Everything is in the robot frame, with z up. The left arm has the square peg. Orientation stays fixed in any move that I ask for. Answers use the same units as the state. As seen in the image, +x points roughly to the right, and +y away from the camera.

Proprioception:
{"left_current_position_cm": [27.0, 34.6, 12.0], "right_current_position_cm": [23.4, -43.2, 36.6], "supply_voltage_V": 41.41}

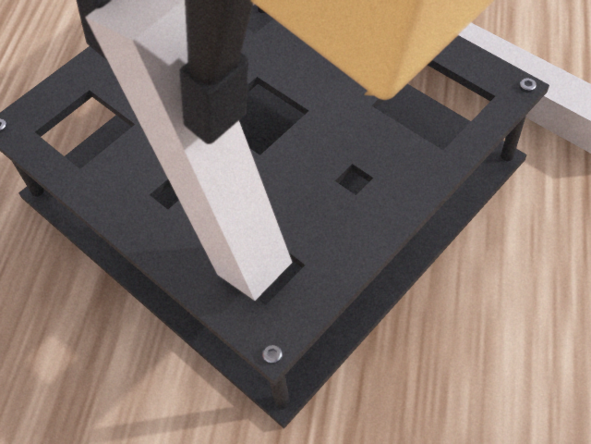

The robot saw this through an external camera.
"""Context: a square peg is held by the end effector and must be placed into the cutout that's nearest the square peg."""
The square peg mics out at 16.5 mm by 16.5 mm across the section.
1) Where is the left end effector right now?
[27.0, 34.6, 12.0]

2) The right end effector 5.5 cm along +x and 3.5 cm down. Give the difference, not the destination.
[5.5, 0.0, -3.5]
